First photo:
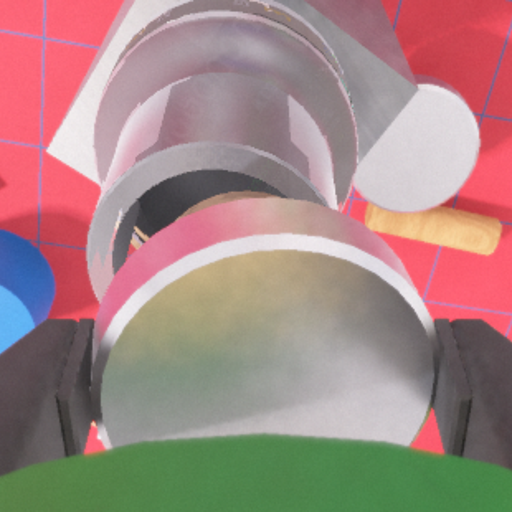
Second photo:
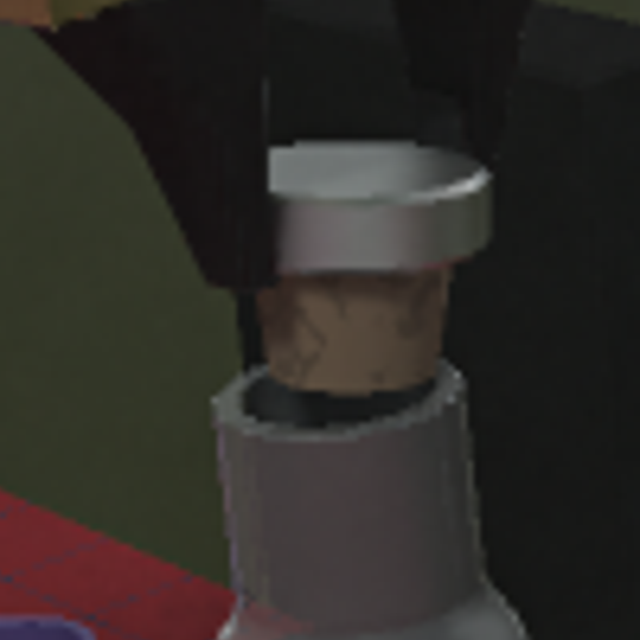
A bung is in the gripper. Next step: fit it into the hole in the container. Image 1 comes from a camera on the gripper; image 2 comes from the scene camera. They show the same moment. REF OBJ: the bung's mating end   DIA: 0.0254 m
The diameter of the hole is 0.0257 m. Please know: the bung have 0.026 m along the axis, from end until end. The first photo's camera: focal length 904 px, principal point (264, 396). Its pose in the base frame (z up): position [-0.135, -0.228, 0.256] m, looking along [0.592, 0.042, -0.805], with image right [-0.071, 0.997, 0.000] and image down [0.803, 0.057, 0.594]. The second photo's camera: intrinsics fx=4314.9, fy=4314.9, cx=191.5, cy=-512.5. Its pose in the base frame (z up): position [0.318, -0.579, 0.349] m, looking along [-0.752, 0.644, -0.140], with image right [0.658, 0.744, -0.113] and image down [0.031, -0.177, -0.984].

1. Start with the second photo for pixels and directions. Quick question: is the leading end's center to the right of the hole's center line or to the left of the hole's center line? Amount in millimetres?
2.3 mm right

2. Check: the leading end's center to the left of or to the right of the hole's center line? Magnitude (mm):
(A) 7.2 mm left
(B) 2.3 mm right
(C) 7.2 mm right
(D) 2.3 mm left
B

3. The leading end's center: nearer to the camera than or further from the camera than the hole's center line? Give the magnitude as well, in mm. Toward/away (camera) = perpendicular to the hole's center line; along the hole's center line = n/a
2.4 mm further

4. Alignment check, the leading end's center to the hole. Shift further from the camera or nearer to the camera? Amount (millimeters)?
2.4 mm nearer

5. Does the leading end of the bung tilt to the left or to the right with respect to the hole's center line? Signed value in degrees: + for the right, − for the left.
-5

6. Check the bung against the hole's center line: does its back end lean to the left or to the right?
Right

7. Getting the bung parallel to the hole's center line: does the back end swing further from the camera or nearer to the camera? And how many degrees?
5° nearer

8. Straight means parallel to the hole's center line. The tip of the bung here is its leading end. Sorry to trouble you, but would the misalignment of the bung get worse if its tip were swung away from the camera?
No

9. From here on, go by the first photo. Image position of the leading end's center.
(241, 273)

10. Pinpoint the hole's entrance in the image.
(215, 267)

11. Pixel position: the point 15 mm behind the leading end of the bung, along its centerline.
(256, 339)

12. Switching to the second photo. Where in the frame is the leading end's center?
(353, 370)

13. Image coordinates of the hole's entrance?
(337, 390)

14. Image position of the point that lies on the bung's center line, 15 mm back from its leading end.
(351, 255)

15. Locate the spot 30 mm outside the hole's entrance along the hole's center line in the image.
(312, 164)

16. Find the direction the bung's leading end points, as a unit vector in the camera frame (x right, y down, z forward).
[0.02, 1.00, 0.05]

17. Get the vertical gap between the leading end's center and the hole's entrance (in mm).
1.5

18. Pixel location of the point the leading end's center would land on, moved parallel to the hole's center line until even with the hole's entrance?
(354, 382)

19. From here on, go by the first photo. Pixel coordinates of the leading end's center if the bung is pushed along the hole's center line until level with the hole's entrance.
(242, 267)

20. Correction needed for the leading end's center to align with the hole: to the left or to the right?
Left

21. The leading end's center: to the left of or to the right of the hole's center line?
Right
